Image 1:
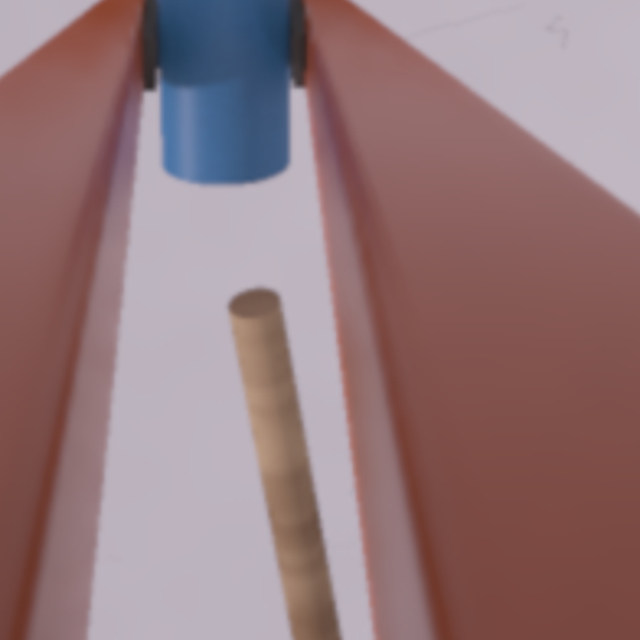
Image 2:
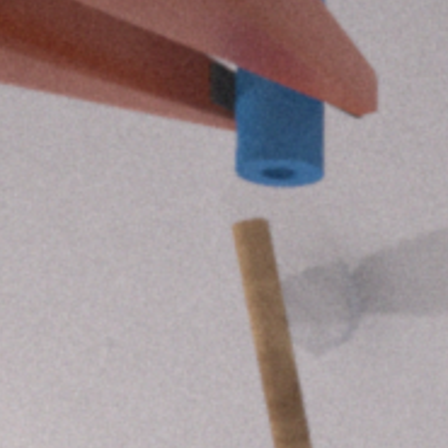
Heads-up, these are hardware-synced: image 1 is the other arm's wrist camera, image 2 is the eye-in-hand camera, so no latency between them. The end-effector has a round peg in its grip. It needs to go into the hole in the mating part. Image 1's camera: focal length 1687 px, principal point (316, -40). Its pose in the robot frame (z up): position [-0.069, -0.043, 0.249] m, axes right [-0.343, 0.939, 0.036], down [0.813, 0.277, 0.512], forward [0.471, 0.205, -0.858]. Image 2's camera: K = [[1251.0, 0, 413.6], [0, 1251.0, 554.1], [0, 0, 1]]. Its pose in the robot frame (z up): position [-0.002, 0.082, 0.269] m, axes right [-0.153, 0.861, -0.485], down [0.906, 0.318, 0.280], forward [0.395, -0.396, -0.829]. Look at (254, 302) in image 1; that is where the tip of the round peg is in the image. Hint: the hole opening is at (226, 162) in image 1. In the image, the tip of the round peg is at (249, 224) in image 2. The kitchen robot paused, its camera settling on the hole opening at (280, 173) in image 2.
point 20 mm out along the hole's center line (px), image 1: (229, 365)
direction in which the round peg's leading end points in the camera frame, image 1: [-0.15, -0.92, -0.36]
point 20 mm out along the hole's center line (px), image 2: (278, 325)
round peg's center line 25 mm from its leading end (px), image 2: (288, 422)
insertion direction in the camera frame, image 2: [0.01, -1.00, 0.02]
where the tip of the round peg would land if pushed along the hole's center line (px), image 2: (250, 149)
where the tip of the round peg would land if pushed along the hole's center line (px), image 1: (253, 201)

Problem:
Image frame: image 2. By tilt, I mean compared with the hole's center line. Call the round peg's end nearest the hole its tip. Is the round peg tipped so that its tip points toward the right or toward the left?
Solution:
Its tip points toward the left.

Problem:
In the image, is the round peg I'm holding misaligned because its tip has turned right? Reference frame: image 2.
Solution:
No

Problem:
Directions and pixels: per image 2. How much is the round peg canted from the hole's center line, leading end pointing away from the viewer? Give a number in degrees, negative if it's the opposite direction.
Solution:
-1

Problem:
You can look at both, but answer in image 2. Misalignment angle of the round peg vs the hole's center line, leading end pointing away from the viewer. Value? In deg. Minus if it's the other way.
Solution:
-1

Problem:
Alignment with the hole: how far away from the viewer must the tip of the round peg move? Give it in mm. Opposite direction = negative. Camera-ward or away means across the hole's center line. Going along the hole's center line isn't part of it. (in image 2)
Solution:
9

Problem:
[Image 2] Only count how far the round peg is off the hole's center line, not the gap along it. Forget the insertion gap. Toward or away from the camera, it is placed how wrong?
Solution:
Too much toward the camera
